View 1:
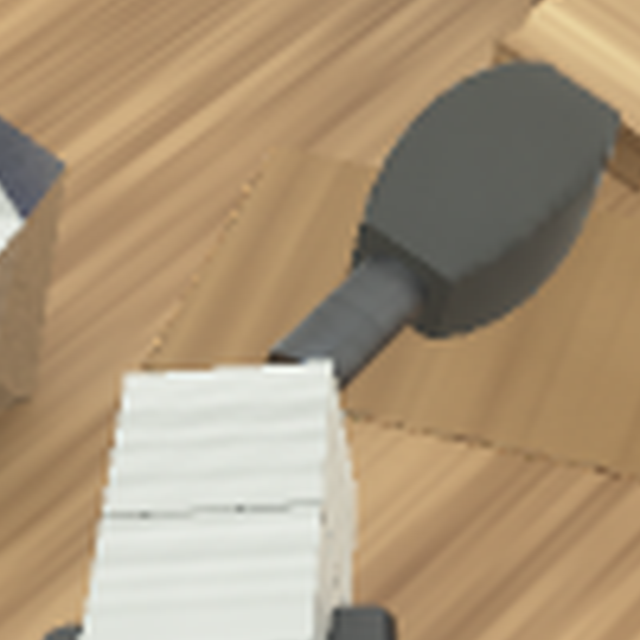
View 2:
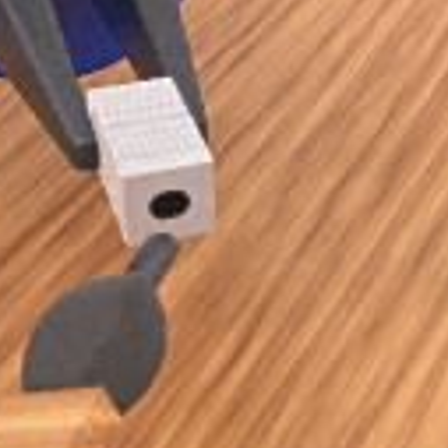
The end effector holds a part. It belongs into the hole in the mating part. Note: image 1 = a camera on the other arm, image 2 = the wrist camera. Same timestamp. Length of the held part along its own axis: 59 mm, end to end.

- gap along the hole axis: 7.0 mm
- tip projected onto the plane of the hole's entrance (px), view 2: [150, 216]
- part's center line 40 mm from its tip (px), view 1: [610, 77]
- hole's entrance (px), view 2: [169, 204]

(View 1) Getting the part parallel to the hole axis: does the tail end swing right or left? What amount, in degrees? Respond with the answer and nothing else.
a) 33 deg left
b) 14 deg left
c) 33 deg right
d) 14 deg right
a

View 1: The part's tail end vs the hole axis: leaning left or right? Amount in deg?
right, 33 deg
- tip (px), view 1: [296, 380]

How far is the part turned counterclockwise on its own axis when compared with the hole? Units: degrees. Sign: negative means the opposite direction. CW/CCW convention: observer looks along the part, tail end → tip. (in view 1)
21
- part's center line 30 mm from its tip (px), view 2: [73, 387]

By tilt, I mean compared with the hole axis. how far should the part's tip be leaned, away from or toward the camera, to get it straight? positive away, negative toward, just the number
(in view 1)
-10°
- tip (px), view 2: [162, 245]
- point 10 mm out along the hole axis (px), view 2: [187, 246]
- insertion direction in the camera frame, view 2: [-0.26, -0.69, 0.67]
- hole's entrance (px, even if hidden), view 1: [244, 437]

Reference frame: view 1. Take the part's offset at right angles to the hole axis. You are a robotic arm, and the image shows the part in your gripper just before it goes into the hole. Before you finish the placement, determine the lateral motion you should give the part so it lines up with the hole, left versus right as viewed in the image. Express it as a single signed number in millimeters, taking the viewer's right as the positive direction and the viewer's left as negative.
-3.0 mm
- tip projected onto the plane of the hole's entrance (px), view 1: [290, 449]
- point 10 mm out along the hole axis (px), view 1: [255, 338]
